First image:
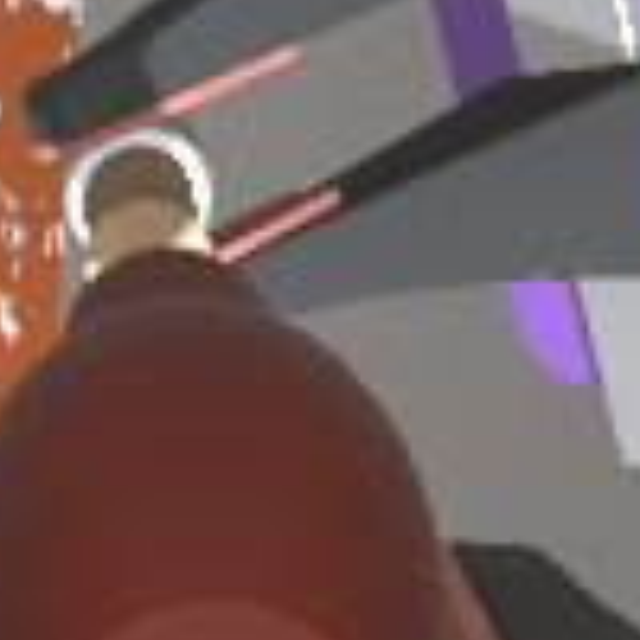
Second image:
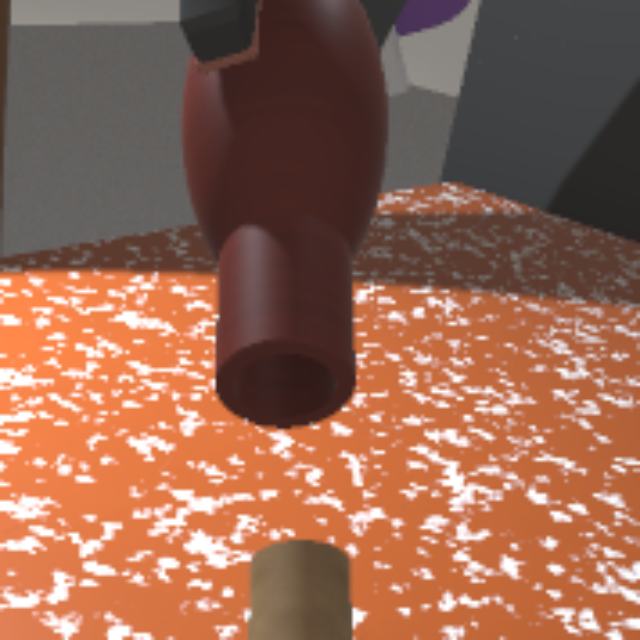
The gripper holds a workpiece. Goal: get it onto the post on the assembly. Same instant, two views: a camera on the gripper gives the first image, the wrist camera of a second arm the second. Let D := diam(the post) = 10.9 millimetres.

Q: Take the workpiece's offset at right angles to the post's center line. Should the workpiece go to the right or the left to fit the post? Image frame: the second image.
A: It should go to the right.
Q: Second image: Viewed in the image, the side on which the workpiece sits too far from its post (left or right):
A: Left
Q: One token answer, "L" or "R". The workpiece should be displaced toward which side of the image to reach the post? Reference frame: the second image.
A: R
